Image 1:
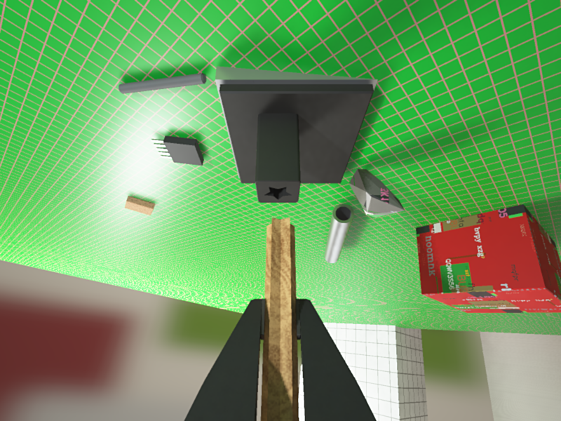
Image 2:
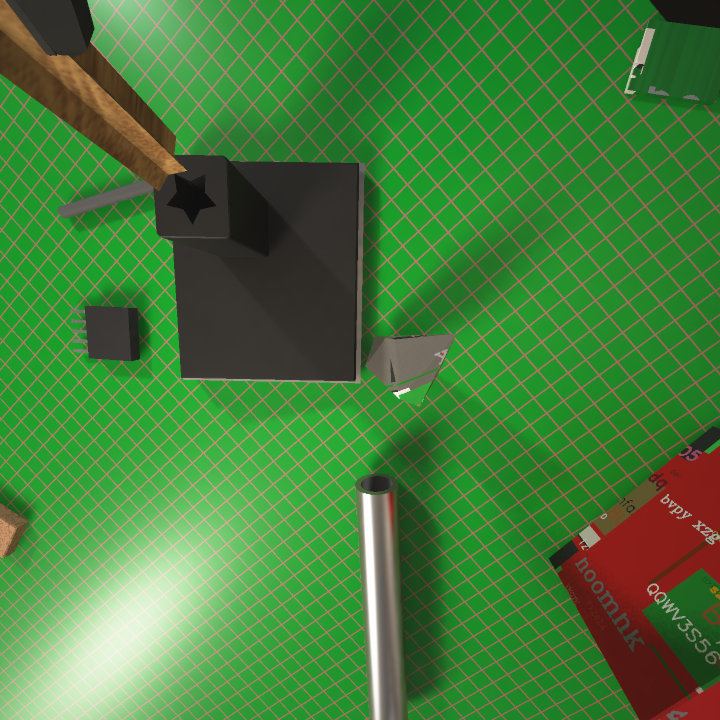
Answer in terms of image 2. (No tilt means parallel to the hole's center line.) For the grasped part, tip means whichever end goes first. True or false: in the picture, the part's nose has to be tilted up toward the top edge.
True

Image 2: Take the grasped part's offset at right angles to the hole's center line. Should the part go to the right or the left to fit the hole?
It should go to the left.

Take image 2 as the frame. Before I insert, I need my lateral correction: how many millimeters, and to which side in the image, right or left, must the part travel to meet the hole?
1.6 mm, left

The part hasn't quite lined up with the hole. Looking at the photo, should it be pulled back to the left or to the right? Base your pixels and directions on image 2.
It should be pulled back to the left.

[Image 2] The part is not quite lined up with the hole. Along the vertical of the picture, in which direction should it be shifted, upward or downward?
Downward
